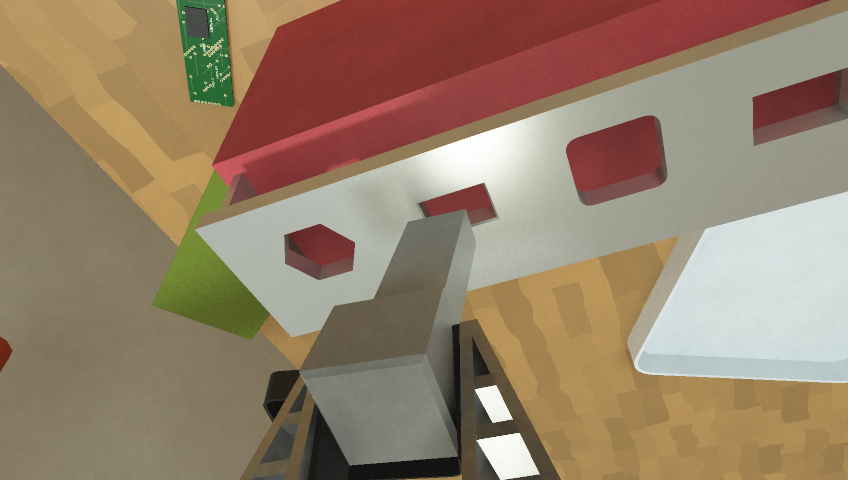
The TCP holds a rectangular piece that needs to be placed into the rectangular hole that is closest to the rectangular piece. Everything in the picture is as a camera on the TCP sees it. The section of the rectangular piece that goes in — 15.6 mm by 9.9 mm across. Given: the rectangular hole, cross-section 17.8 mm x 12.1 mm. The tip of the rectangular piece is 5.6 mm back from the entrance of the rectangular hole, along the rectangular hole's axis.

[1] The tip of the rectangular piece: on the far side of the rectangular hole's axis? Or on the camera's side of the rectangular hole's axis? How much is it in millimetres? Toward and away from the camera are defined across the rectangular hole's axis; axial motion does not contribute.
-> 1.6 mm to the far side
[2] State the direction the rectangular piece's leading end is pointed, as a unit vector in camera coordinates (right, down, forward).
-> [0.18, -0.48, 0.86]
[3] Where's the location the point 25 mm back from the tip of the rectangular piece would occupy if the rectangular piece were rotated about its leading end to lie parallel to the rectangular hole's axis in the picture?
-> (444, 304)
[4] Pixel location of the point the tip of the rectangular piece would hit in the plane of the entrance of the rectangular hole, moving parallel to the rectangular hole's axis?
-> (442, 216)
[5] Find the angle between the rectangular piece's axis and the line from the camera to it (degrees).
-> 29
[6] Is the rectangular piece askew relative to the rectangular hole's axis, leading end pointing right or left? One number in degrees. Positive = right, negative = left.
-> 9
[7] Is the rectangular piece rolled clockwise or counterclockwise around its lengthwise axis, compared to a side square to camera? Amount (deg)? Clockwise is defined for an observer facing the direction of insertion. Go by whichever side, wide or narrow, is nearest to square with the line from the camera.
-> 33° counterclockwise
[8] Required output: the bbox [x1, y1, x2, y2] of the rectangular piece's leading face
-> [412, 211, 473, 249]
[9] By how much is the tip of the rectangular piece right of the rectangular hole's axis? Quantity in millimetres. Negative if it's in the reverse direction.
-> -4.2
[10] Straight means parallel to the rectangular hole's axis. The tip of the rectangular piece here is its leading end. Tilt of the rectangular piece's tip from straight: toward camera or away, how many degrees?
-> Away, 14°
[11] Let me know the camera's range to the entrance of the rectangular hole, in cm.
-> 15.1 cm
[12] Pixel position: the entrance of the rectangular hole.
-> (458, 211)
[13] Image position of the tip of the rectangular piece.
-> (442, 230)
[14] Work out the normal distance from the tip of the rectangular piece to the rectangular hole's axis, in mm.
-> 4.5
